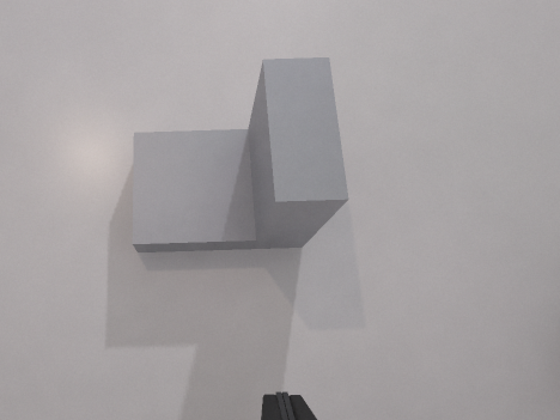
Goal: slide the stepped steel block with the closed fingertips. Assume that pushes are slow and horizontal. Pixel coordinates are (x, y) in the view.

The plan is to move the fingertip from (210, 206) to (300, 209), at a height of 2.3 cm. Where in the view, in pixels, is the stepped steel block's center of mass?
(249, 175)

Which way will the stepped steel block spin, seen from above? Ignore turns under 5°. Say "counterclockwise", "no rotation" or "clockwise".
counterclockwise
